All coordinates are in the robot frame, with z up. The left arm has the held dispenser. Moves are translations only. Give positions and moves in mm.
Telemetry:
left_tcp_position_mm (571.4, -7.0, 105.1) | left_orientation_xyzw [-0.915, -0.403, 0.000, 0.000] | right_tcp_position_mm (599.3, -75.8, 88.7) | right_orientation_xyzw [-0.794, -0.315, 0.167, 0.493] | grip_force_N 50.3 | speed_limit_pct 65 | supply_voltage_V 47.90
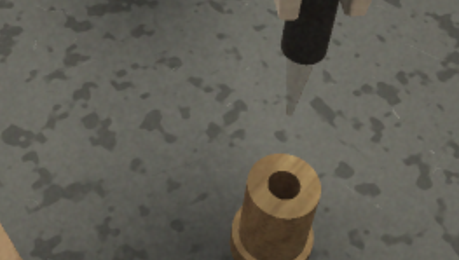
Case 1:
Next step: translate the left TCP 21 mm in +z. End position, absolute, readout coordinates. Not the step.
(571.4, -7.0, 126.1)
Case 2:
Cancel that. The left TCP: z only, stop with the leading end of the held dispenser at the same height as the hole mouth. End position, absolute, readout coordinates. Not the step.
(571.4, -7.0, 76.7)
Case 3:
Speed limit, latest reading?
65%
